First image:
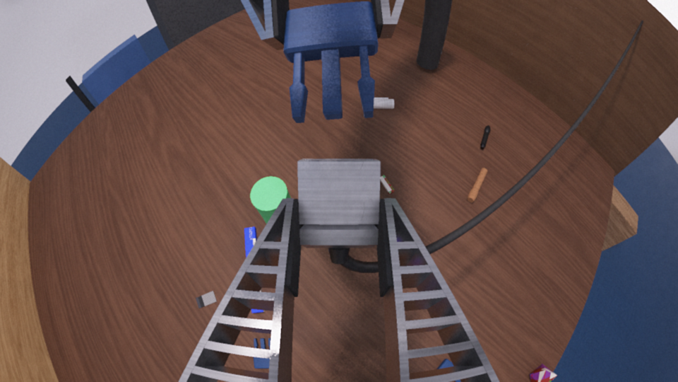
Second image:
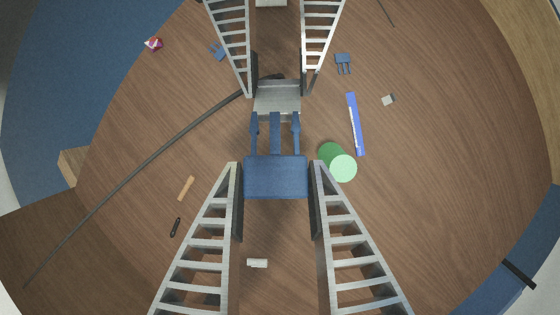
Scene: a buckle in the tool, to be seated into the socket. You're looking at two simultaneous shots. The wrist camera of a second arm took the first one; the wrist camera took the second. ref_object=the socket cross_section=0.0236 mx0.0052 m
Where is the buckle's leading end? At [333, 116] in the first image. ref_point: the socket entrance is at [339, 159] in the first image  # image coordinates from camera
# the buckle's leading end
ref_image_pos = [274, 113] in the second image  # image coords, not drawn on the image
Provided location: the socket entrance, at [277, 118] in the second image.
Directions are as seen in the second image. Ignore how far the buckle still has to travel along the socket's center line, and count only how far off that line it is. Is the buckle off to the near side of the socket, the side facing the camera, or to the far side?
near
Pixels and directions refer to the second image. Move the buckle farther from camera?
Yes
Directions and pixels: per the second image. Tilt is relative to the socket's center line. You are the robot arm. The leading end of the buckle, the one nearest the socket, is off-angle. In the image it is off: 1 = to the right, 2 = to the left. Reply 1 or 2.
2
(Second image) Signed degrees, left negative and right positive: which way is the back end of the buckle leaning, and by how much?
+4.3°
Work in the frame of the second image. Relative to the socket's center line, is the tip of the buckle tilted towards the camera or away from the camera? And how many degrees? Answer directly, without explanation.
Towards, 15.2 deg
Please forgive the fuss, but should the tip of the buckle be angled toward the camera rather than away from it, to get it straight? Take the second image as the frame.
No
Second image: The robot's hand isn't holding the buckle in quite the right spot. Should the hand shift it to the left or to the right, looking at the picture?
It should shift it to the right.
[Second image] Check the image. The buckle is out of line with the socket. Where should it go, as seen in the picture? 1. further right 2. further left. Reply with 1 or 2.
1
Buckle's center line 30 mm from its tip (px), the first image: [330, 28]
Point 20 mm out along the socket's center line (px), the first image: [339, 99]
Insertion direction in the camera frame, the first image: [0.00, 0.98, 0.18]
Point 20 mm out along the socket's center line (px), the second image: [274, 149]
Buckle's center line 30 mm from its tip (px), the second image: [275, 179]
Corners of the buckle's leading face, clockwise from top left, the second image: [251, 111], [298, 111], [297, 115], [252, 115]
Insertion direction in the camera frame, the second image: [0.05, -0.88, 0.47]
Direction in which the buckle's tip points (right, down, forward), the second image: [-0.02, -0.98, 0.22]
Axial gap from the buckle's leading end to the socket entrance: 12 mm
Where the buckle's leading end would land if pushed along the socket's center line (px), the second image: [276, 94]
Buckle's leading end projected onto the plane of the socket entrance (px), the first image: [333, 163]
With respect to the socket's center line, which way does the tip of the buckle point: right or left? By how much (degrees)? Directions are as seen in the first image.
Right, 1.9 deg
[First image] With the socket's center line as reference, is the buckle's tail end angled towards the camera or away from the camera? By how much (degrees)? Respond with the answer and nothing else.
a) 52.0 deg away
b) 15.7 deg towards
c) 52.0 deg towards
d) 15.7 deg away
d
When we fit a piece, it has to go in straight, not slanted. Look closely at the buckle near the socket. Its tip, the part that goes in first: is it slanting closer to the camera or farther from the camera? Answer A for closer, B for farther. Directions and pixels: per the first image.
A
